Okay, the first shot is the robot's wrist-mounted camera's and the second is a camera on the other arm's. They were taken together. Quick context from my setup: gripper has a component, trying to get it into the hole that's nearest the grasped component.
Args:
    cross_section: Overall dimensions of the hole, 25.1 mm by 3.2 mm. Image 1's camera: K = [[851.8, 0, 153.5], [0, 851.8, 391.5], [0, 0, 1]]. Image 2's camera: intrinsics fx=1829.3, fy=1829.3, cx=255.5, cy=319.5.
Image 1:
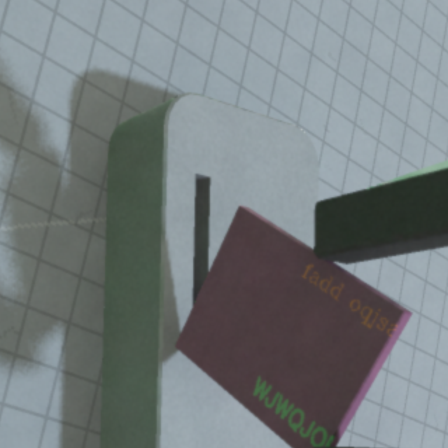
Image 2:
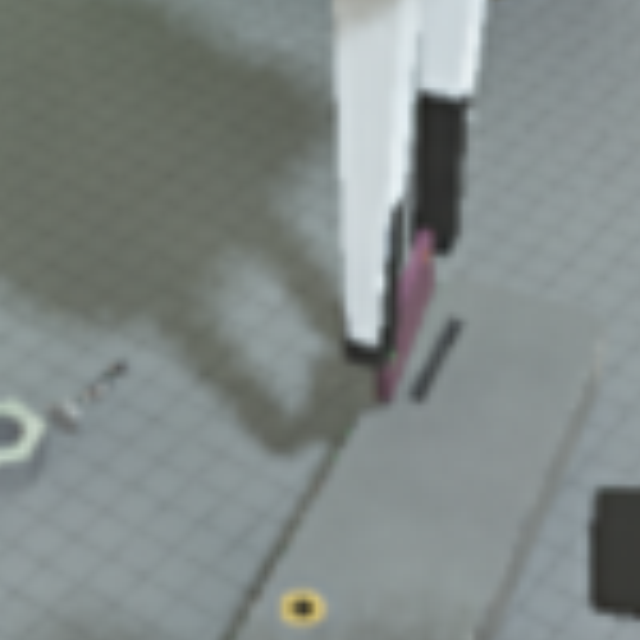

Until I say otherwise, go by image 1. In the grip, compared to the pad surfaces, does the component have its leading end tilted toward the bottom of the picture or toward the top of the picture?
up
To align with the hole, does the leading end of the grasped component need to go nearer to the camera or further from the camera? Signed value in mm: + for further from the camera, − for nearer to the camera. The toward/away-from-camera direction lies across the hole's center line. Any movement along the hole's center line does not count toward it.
+5.3
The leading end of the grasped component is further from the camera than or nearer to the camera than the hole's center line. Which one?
nearer
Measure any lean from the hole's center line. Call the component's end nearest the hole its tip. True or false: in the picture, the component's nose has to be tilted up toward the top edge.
False
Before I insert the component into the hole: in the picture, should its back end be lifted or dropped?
Lifted
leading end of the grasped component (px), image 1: (209, 278)
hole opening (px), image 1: (201, 251)
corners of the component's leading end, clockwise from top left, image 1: (238, 204), (247, 206), (183, 346), (173, 346)
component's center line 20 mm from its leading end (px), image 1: (299, 346)
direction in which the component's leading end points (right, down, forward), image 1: [-0.58, -0.55, 0.60]
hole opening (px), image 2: (435, 359)
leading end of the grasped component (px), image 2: (407, 344)
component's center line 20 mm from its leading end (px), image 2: (403, 315)
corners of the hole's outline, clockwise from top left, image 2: (449, 317), (464, 321), (421, 403), (405, 398)
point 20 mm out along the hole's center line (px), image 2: (441, 275)
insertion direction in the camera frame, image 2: [0.01, 0.77, 0.64]
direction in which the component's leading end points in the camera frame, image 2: [0.11, 0.27, 0.96]
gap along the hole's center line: 6.8 mm
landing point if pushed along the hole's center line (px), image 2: (406, 372)
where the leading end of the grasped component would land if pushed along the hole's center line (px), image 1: (181, 283)
